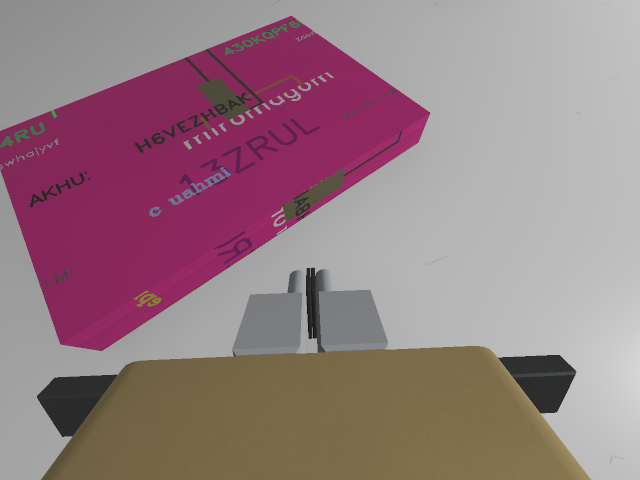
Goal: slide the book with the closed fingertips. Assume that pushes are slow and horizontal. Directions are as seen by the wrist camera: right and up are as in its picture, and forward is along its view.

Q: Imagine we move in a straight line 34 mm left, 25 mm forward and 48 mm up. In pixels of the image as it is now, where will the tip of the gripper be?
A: (243, 183)

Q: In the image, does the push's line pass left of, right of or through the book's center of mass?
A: Through it

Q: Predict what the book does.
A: It slides along with almost no turn.

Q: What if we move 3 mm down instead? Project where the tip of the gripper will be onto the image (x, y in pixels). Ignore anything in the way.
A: (311, 299)
